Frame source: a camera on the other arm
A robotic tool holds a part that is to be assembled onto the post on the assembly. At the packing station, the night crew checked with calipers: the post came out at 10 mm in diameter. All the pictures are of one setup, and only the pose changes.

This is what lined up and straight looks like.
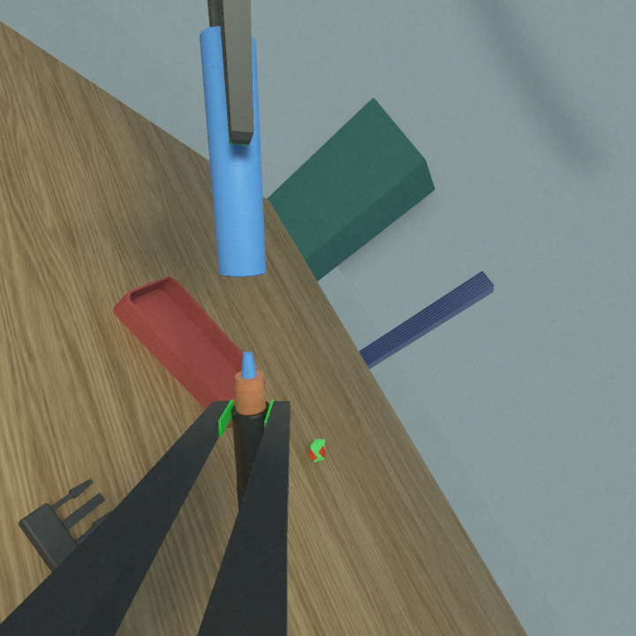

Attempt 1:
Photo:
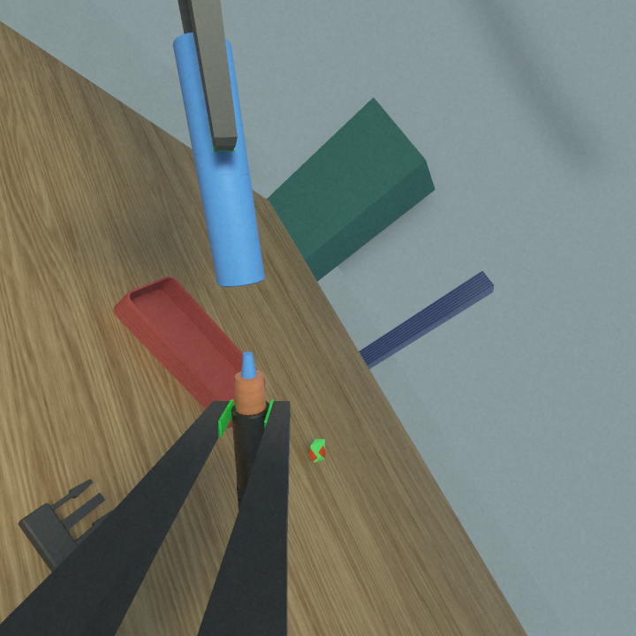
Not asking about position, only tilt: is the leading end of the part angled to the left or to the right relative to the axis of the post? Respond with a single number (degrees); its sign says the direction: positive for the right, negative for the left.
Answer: 5

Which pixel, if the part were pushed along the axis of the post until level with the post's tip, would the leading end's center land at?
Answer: (246, 355)

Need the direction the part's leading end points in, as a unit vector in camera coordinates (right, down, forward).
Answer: [0.09, 0.95, 0.30]

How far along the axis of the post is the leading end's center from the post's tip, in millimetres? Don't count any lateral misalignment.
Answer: 23 mm

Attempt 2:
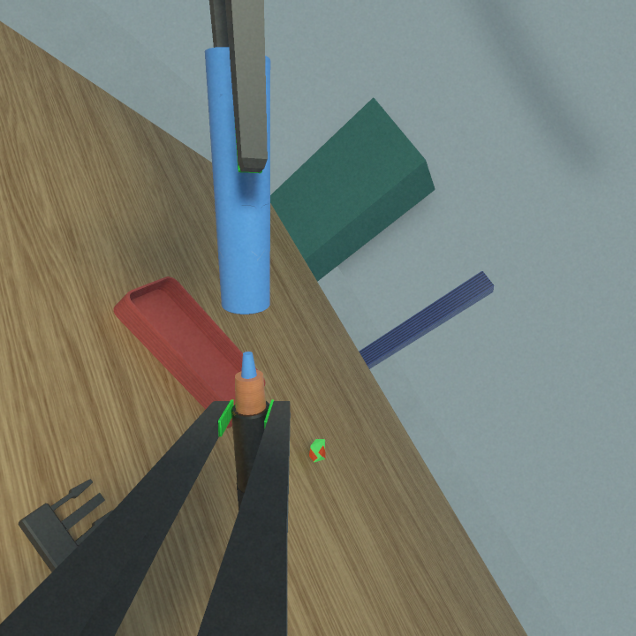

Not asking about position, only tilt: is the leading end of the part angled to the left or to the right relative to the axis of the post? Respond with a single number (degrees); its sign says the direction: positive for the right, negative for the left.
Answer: -1

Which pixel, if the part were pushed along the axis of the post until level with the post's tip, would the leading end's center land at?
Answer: (249, 359)

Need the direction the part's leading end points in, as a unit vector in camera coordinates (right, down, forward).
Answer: [-0.06, 0.90, 0.44]

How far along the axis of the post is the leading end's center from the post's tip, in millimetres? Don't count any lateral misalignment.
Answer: 17 mm

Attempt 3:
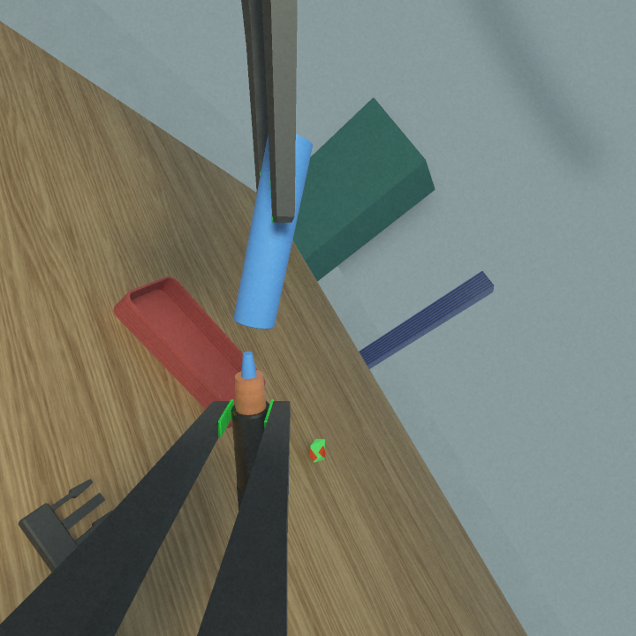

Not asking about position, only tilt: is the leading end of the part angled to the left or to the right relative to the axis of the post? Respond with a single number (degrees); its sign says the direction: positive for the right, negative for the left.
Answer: -14

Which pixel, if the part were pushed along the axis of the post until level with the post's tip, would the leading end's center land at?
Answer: (255, 344)

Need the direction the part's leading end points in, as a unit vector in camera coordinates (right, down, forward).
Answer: [-0.23, 0.96, 0.19]

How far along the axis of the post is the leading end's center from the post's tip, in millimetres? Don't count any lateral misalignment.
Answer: 8 mm

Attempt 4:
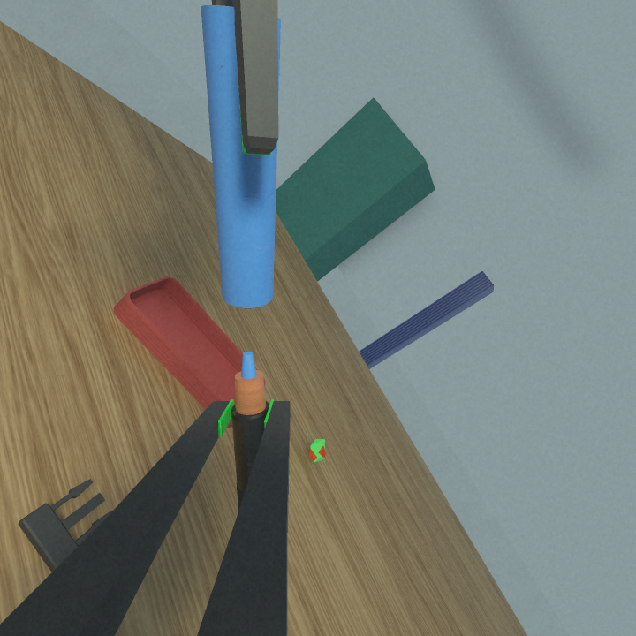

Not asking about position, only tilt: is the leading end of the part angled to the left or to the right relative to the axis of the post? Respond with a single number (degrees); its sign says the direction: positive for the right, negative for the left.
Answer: -2

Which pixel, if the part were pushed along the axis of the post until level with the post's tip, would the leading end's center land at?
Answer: (252, 365)

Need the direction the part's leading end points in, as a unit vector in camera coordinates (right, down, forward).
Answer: [-0.10, 0.81, 0.57]

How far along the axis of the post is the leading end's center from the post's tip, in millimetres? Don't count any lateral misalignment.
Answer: 21 mm

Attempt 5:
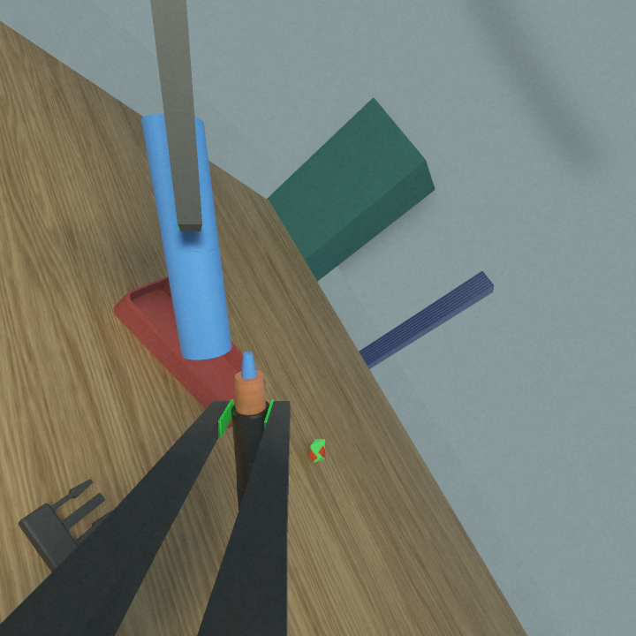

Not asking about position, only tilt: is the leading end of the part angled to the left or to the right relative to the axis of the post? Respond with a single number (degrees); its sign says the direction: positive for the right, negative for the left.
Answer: 3

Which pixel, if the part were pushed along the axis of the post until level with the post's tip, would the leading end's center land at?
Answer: (208, 366)

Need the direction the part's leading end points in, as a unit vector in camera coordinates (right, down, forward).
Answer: [0.04, 0.96, 0.29]

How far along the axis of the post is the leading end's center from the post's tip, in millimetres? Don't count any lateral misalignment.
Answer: 5 mm

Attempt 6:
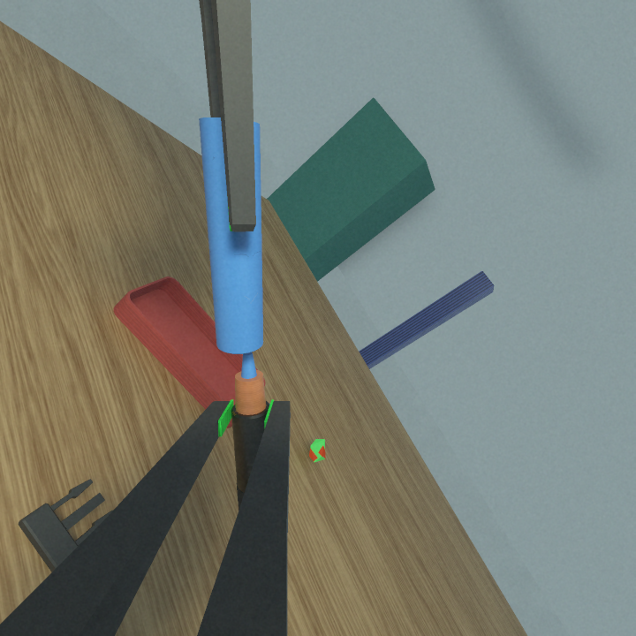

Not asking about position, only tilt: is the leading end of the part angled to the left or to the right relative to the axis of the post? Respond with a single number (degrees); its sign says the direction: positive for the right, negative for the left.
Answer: -1

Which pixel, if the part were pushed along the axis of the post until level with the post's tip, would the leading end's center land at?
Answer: (241, 359)

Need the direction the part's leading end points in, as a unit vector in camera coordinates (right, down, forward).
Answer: [-0.05, 0.92, 0.39]

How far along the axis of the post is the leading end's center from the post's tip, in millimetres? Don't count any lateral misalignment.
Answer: 5 mm

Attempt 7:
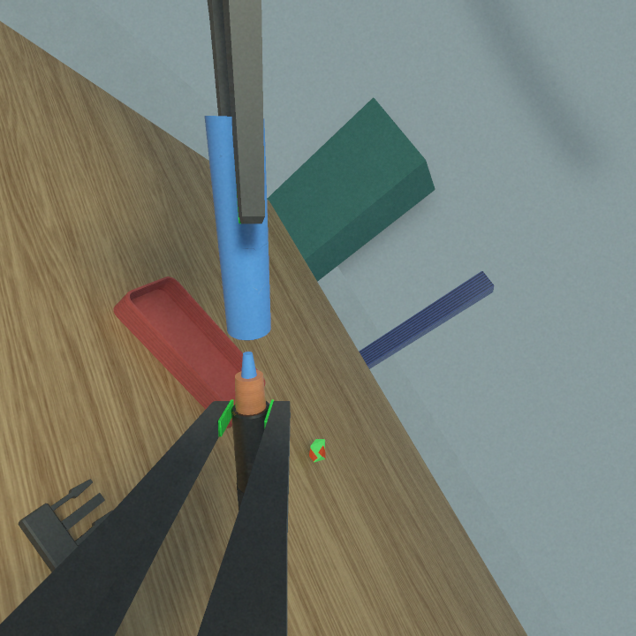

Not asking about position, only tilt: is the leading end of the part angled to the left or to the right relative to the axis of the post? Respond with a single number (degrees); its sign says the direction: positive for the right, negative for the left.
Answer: 0

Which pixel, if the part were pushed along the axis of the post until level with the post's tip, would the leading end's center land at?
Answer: (250, 350)

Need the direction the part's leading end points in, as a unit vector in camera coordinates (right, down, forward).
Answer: [-0.04, 0.87, 0.49]

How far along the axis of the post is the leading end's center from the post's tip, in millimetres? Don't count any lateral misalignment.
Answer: 7 mm
